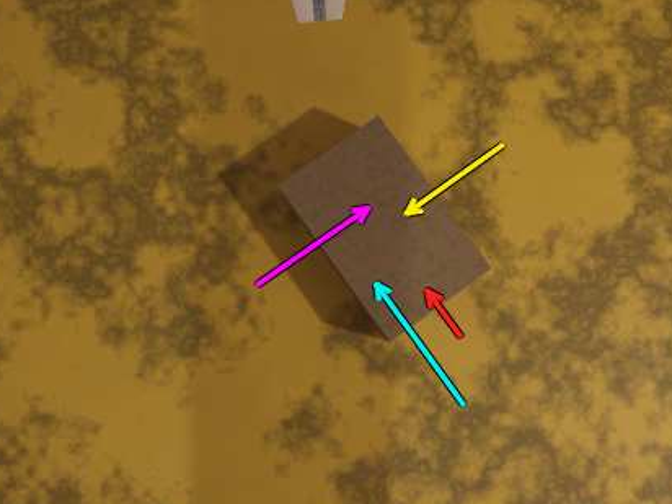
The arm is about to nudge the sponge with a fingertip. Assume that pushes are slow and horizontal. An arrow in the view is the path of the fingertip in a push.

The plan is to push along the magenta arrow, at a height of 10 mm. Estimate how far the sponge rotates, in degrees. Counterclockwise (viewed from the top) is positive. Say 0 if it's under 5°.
-31
